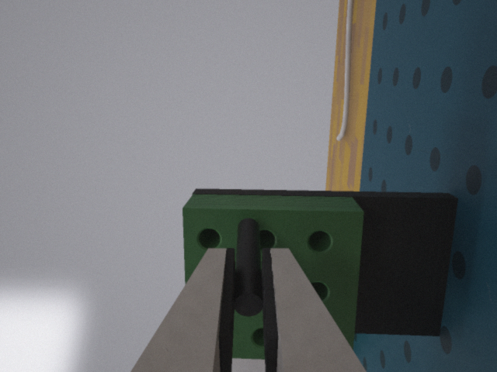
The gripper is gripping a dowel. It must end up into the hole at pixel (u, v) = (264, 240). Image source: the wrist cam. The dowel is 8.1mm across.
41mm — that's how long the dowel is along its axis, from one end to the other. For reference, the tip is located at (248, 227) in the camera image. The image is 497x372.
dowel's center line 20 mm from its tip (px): (248, 259)
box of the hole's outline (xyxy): [253, 230, 275, 250]
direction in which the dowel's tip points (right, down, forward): [0.00, -0.42, 0.91]
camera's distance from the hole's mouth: 15.0 cm
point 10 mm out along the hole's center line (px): (263, 250)
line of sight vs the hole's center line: 21.4°
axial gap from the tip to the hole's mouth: 4 mm
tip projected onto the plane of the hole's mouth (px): (248, 224)
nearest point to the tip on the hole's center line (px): (264, 244)

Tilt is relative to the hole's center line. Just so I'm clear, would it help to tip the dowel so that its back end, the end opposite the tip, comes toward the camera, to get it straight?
Yes

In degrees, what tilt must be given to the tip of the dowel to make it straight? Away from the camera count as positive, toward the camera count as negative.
+11.4°

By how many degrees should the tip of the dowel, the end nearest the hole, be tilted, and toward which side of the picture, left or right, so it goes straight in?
3.8° to the right

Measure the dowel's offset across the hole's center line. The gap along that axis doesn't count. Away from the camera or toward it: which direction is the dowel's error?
Toward the camera.

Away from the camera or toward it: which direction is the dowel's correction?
Away from the camera.
